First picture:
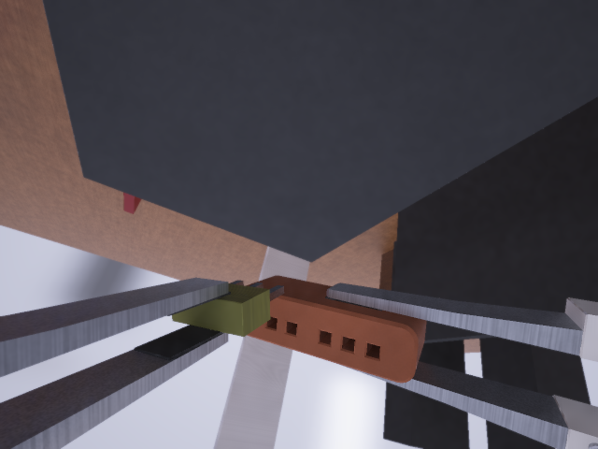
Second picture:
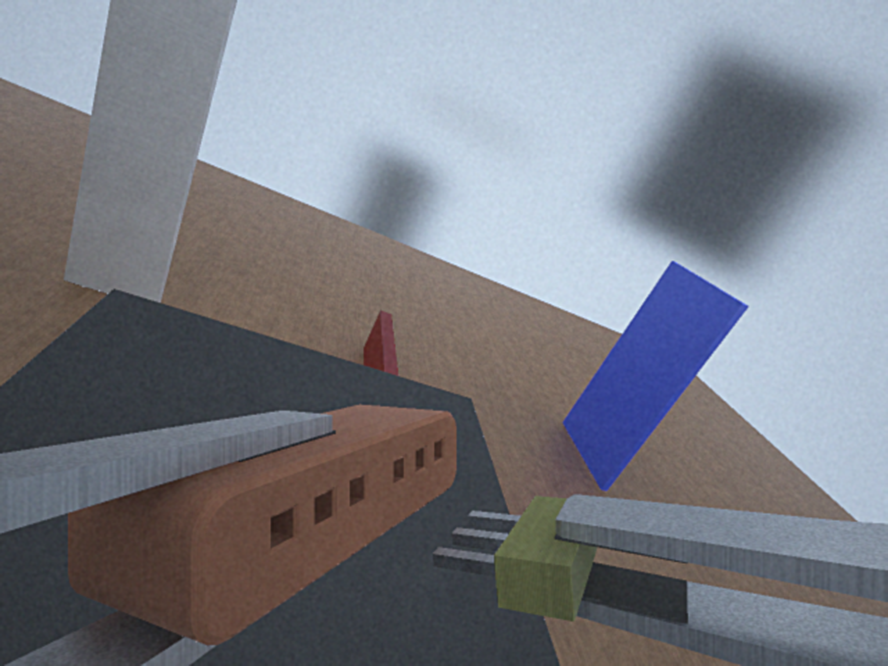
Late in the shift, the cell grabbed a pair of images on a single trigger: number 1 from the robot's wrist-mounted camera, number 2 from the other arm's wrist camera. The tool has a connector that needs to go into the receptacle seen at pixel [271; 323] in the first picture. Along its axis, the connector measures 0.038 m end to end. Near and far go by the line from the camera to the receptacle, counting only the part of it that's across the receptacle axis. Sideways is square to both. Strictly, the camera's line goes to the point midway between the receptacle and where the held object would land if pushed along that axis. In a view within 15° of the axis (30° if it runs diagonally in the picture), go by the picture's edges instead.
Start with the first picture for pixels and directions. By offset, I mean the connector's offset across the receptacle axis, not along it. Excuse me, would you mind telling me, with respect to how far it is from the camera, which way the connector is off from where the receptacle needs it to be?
Too near the camera
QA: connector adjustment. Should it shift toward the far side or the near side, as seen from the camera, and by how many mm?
Far side, 10.5 mm
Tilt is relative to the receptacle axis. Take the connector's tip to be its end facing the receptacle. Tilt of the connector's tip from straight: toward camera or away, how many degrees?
Toward, 2°
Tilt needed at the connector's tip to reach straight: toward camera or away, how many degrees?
Away, 2°
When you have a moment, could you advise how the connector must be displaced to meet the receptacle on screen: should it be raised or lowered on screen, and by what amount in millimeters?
Lowered, 19.1 mm
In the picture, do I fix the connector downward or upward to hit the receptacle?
Fix it downward in the picture.
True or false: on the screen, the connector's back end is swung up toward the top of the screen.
False
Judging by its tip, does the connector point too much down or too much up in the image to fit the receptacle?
up
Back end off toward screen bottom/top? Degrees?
Toward screen bottom, 3°
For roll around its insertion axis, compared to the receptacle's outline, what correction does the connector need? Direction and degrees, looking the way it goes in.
Clockwise 4°
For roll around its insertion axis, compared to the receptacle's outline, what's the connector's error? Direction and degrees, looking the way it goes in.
Counterclockwise 4°
